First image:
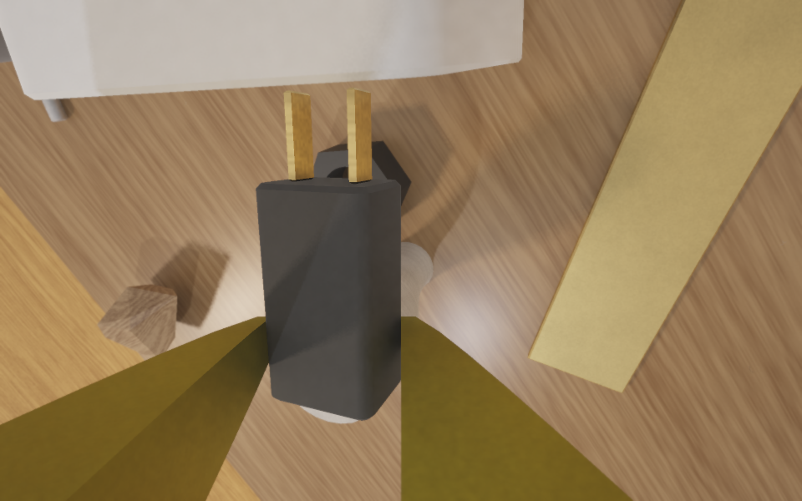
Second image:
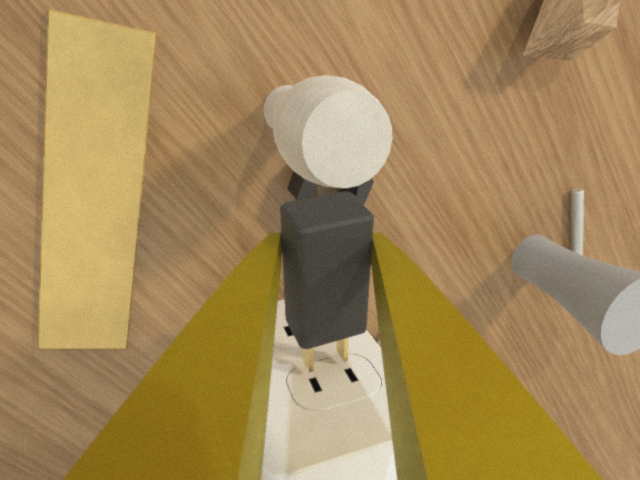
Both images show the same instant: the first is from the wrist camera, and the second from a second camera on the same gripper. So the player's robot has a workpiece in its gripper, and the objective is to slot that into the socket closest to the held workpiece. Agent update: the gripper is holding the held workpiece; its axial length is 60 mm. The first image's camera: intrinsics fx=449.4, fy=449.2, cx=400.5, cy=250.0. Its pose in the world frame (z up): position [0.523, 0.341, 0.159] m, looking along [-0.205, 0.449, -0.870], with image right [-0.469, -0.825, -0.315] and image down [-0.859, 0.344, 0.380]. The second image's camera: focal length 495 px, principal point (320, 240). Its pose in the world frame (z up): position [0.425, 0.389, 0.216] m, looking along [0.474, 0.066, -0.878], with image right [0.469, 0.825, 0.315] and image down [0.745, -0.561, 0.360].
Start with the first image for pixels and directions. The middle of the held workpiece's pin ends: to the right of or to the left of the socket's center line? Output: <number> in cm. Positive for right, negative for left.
0.38
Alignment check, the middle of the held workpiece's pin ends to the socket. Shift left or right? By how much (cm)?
0.38 cm left
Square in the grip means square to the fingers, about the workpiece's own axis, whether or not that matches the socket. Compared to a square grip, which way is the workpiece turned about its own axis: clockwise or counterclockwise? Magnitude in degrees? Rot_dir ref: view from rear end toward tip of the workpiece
21.8 degrees counterclockwise
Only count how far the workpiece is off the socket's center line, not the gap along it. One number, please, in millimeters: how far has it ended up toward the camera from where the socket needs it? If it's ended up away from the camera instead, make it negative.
-6.8 mm
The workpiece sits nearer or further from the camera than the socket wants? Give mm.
Further, 6.8 mm.
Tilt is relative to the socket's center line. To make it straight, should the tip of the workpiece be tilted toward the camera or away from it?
The tip should be tilted 7.9° toward the camera.
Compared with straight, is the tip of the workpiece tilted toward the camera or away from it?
The tip is tilted 7.9° away from the camera.
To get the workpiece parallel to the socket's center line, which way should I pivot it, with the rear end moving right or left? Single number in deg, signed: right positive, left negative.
5.1
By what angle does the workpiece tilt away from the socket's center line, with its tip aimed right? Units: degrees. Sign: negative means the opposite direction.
5.1
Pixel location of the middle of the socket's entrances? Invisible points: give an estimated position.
(303, 78)
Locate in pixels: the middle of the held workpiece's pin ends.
(327, 90)
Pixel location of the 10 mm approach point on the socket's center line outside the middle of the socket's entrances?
(311, 141)
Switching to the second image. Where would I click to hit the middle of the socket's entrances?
(333, 379)
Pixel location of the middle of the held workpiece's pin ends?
(325, 360)
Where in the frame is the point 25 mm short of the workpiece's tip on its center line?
(325, 304)
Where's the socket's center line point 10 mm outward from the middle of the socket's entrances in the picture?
(331, 355)
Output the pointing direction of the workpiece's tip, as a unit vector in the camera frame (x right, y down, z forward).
[0.00, 0.85, 0.53]
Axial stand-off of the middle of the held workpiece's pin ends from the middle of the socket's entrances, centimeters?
0.23 cm
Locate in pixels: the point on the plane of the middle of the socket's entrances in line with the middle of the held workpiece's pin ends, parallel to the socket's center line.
(325, 366)
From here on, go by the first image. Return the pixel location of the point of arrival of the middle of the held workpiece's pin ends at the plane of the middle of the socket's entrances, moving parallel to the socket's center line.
(325, 76)
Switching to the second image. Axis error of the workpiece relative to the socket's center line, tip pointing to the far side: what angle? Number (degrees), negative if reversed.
8.8
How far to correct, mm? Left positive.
-2.3 mm
